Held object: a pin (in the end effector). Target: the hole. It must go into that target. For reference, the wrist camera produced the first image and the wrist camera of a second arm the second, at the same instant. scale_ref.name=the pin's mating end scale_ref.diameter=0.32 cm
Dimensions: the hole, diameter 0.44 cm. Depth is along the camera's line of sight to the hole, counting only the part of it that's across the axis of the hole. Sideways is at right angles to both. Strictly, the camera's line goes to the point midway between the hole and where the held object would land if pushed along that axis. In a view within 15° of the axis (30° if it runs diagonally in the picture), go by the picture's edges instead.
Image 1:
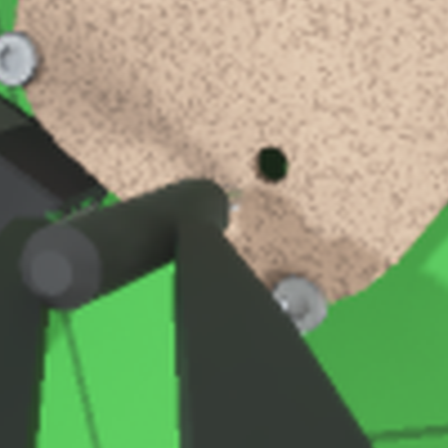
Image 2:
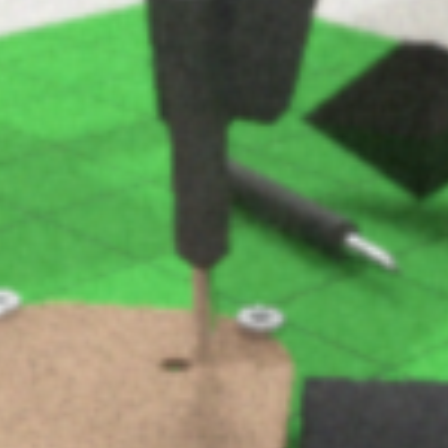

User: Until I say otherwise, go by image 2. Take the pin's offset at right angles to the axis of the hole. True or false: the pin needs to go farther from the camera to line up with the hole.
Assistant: True
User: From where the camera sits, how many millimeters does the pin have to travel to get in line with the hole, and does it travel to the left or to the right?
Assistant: 4.2 mm, to the left
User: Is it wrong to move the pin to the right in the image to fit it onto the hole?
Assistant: Yes
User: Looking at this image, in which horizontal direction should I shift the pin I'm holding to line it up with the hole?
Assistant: To the left.
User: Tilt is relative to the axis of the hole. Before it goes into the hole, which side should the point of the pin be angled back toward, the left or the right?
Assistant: It should be angled back toward the left.
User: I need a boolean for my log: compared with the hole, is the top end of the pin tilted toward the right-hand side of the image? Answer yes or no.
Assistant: no
